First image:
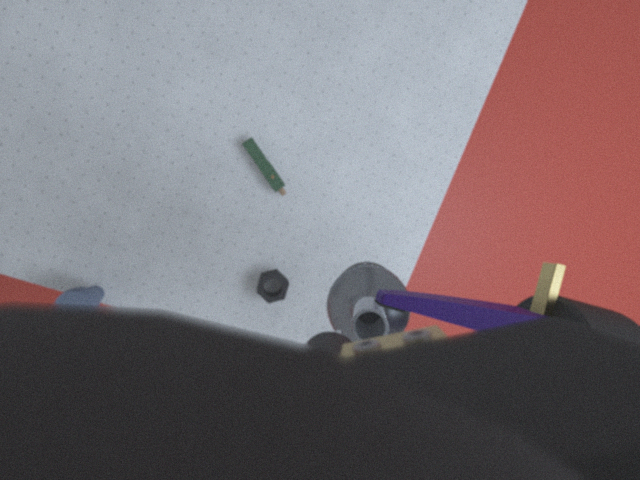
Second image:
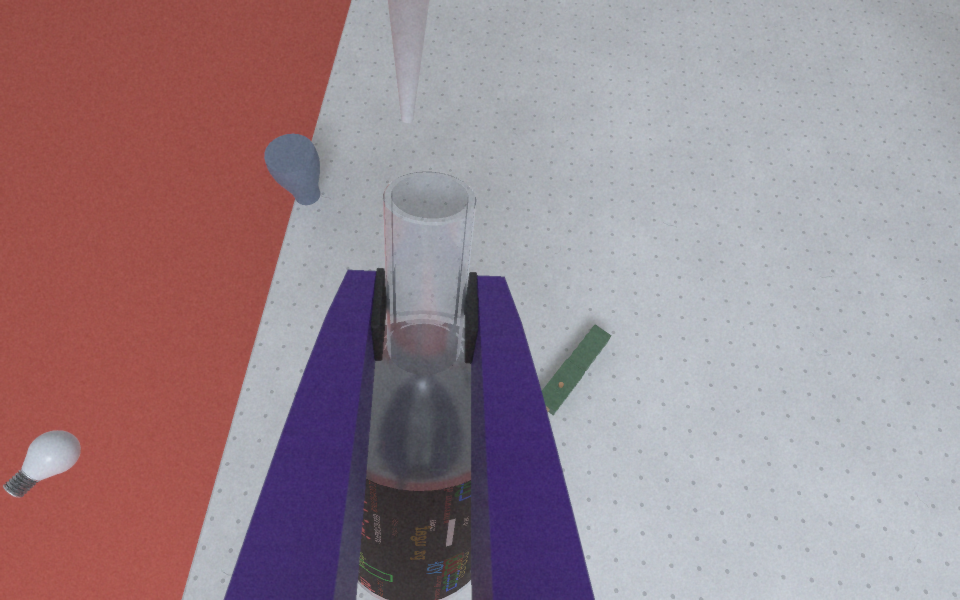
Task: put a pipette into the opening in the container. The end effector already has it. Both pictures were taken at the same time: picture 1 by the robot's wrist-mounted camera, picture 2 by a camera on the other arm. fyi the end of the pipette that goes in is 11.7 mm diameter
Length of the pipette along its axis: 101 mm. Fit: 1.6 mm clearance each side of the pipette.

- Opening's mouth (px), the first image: (369, 326)
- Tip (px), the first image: (338, 332)
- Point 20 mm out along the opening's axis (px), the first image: (370, 336)
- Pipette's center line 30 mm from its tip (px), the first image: (333, 350)
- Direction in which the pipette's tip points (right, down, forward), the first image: [0.12, 0.04, 0.99]
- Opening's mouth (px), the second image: (430, 195)
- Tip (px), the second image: (407, 120)
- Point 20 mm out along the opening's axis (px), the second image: (434, 95)
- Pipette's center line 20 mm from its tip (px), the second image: (408, 14)
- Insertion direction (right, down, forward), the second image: [-0.09, 0.71, 0.70]
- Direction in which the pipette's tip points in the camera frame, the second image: [-0.09, 0.71, 0.70]
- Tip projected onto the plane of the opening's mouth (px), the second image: (407, 156)
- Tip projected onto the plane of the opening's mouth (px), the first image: (339, 328)
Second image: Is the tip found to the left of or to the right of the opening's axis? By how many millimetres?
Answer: Left, 4.8 mm
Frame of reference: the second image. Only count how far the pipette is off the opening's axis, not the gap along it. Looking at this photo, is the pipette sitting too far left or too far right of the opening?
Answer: It's sitting too far left.
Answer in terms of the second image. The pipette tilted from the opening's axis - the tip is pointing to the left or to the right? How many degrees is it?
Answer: 0°
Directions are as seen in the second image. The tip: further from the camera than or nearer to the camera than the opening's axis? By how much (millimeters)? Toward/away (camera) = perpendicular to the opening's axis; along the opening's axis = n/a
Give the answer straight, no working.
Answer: Further, 14.2 mm
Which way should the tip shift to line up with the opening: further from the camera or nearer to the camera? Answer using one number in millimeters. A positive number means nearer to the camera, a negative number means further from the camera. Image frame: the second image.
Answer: 14.2
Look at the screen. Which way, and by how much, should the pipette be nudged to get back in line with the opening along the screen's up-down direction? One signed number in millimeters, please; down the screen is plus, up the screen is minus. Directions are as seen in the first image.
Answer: -1.2 mm
